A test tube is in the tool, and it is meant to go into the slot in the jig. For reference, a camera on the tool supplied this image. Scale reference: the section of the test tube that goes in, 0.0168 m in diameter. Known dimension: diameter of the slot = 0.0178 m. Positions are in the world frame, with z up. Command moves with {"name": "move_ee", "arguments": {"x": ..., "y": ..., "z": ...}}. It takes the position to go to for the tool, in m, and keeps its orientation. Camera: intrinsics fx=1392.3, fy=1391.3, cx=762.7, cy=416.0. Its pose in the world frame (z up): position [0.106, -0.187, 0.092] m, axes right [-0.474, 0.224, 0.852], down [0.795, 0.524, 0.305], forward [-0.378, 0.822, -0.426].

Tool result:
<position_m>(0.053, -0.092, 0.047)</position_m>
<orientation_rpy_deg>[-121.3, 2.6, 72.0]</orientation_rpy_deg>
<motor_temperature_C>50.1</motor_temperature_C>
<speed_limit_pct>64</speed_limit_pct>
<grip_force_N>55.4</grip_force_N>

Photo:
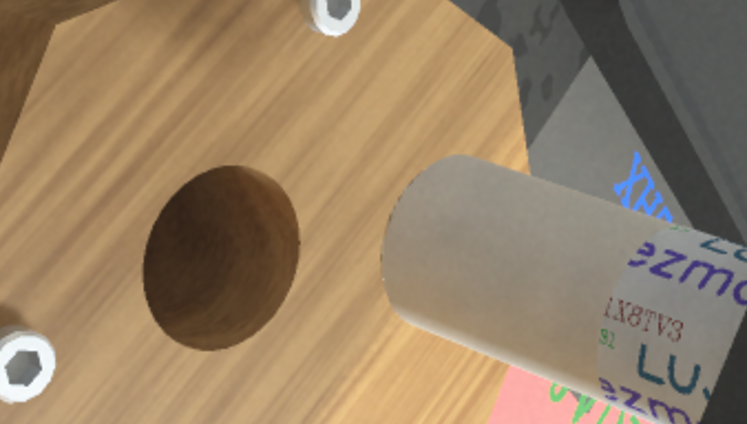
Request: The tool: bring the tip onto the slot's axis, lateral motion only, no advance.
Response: {"name": "move_ee", "arguments": {"x": 0.064, "y": -0.096, "z": 0.047}}

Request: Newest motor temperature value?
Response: 50.1 C
